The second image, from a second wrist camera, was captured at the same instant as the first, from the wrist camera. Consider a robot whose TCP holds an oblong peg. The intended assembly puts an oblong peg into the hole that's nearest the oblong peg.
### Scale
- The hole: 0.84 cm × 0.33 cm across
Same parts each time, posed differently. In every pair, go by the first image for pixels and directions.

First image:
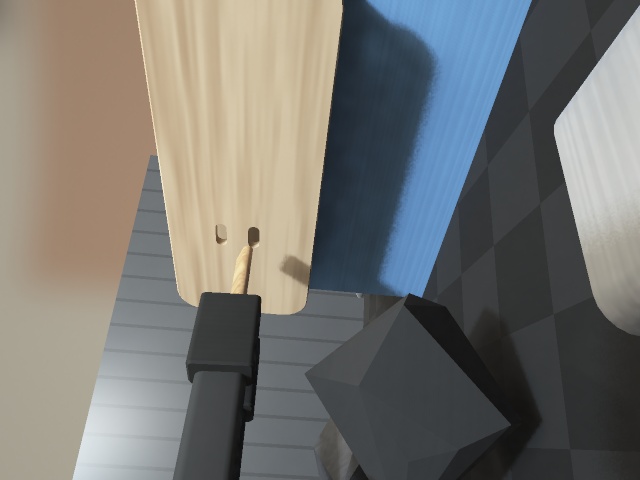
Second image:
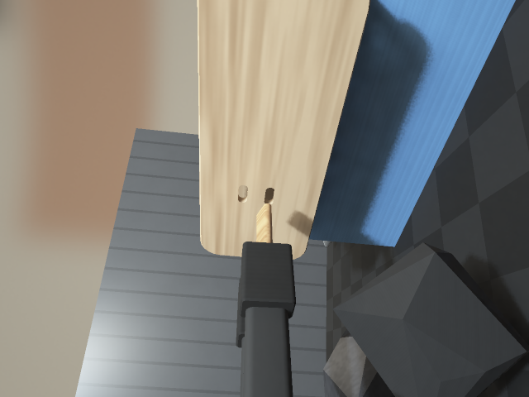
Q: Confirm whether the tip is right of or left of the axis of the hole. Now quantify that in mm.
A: 1.6 mm left
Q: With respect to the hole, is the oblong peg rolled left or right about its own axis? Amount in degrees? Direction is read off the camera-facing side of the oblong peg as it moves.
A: 22° right
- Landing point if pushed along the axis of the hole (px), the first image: (248, 239)

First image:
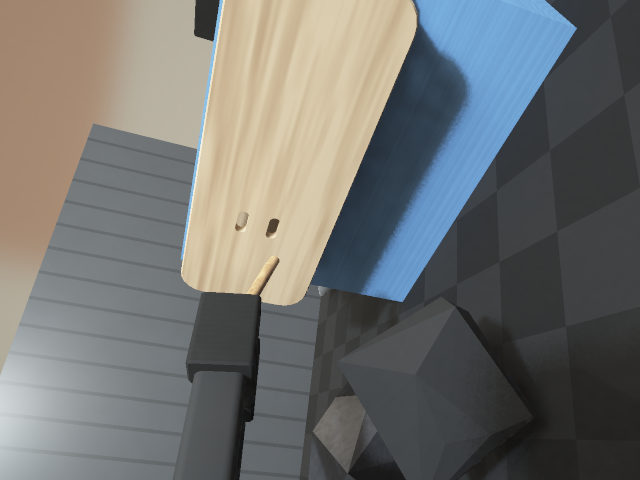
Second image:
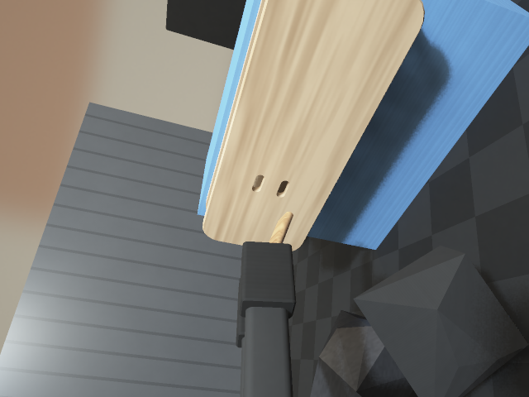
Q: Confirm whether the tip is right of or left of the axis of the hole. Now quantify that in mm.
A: 0.5 mm right
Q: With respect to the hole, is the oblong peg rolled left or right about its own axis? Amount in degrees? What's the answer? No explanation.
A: 14° right
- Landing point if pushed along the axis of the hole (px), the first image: (274, 232)

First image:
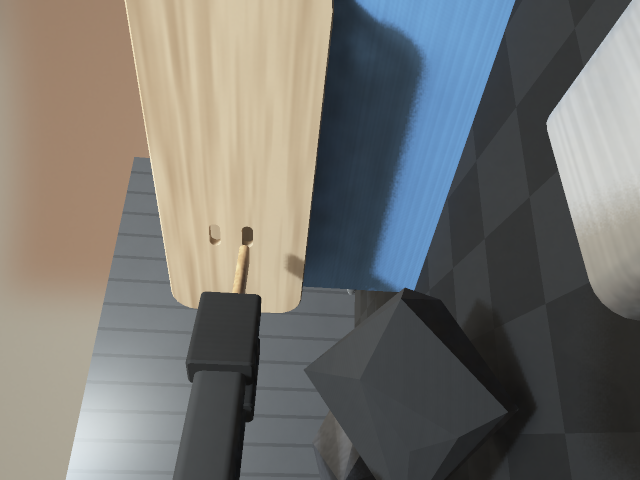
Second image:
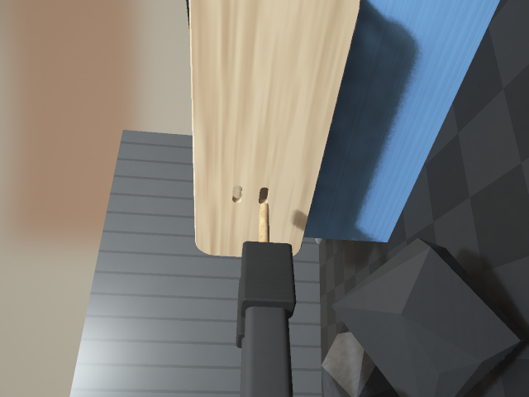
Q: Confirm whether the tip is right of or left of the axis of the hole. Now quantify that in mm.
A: 0.0 mm
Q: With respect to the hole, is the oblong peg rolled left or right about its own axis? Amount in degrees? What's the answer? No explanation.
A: 0°
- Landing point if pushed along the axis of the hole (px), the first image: (247, 237)

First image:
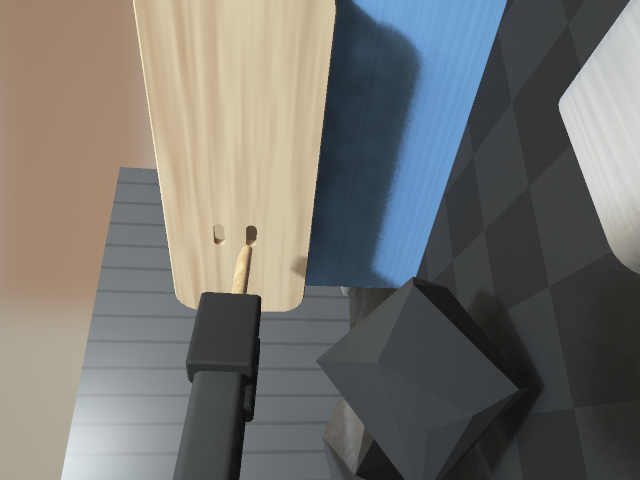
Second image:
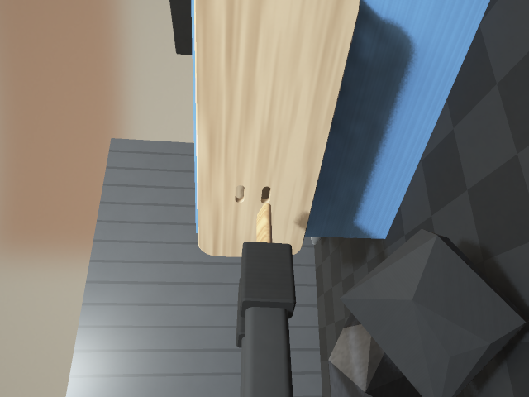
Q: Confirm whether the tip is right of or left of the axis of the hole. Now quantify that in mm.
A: 1.4 mm left
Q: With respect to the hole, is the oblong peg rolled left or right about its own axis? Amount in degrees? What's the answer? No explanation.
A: 19° right
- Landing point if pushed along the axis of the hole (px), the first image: (246, 233)
